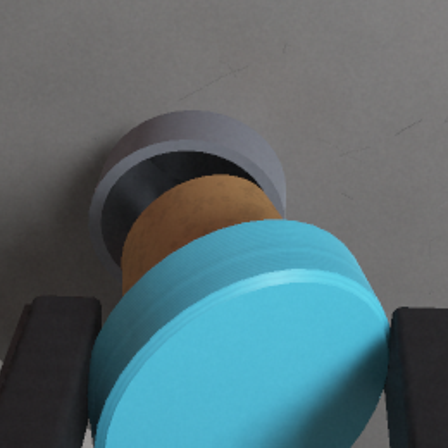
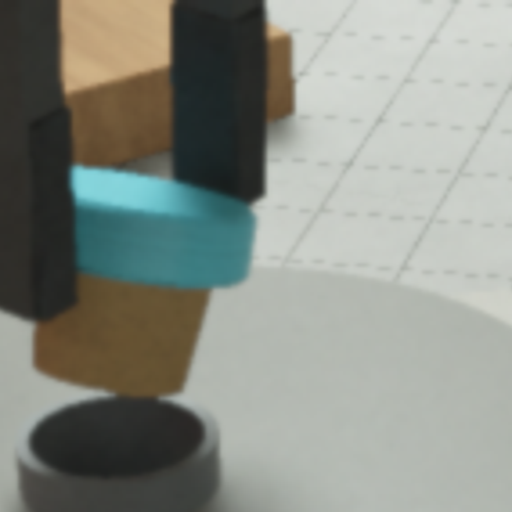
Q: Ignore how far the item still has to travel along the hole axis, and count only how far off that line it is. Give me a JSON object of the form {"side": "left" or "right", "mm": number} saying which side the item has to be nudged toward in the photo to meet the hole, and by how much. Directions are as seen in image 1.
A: {"side": "left", "mm": 2.6}
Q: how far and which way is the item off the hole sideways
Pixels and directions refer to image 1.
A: 2.6 mm right
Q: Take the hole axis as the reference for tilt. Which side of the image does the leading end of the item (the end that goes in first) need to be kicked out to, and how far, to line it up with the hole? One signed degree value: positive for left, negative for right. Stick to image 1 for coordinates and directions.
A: -20°
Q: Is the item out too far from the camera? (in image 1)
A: No
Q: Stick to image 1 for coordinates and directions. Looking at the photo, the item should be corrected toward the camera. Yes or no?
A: No
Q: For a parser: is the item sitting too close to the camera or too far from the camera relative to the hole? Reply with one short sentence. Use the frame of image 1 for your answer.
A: It is too close to the camera.
